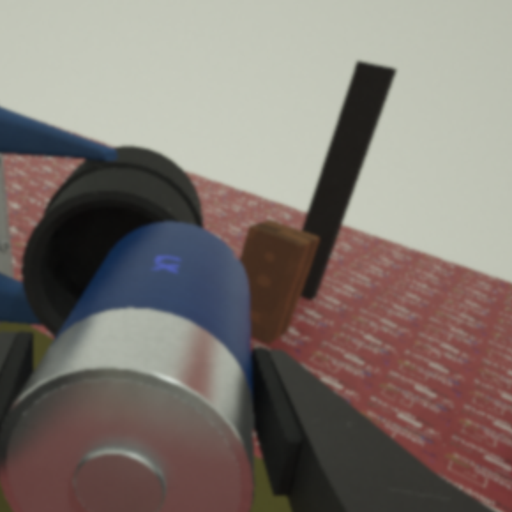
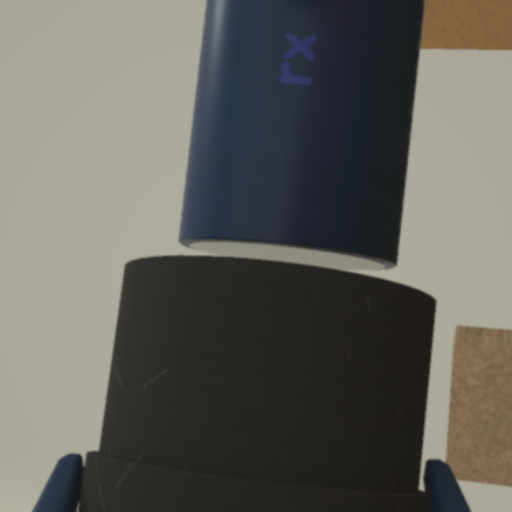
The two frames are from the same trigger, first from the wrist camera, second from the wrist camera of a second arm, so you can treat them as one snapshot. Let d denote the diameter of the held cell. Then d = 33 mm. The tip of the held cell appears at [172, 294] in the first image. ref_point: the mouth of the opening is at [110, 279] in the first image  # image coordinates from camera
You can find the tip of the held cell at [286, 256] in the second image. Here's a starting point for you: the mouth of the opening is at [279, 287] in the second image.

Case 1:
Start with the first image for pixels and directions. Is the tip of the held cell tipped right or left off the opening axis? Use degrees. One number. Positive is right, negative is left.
5
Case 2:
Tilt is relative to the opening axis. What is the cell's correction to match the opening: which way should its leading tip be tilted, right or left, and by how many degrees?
Left, 5 degrees
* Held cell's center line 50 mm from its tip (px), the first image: [135, 430]
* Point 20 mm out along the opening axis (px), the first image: [98, 316]
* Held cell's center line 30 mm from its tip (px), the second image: [308, 62]
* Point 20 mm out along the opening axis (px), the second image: [296, 145]
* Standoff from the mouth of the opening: 7.0 mm
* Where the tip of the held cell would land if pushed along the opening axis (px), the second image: [281, 302]
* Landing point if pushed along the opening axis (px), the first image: [173, 282]
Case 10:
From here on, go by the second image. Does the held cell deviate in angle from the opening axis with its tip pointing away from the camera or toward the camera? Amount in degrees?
Away, 5 degrees
